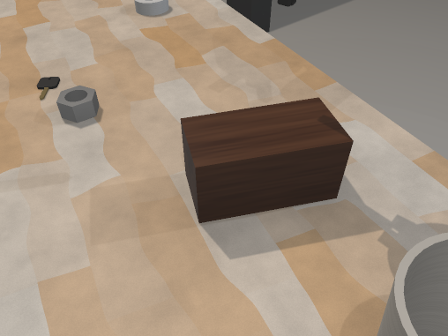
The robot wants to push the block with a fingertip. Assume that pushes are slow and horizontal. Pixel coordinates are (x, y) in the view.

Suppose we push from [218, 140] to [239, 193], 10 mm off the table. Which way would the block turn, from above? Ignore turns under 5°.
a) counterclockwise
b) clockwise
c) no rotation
a
